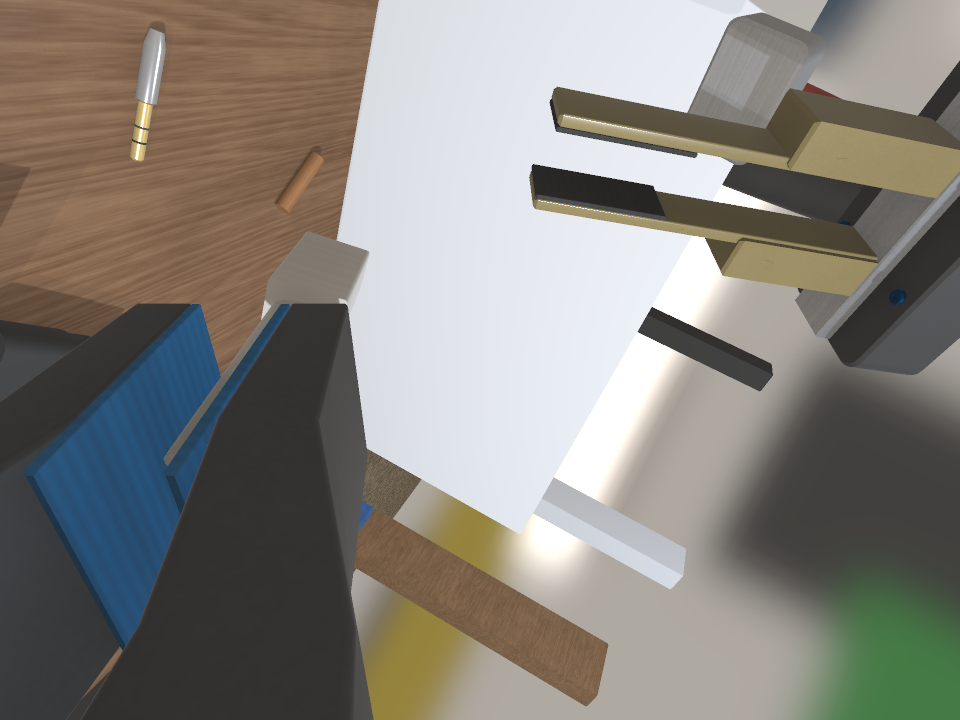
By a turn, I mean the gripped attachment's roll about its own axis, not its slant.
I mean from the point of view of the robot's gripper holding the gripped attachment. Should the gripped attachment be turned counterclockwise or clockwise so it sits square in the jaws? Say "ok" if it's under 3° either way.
counterclockwise
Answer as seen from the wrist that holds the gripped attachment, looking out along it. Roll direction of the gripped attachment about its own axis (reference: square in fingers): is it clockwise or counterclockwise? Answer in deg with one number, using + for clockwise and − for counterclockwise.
+20
